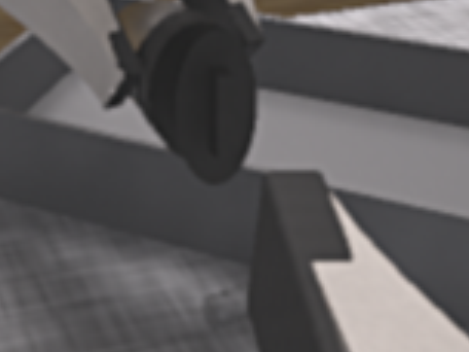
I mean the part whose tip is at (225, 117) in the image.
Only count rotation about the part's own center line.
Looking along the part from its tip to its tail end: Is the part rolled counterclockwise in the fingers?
No

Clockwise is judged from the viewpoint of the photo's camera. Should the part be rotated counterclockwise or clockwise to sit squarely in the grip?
Counterclockwise

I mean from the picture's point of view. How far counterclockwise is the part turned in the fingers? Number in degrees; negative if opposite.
-5
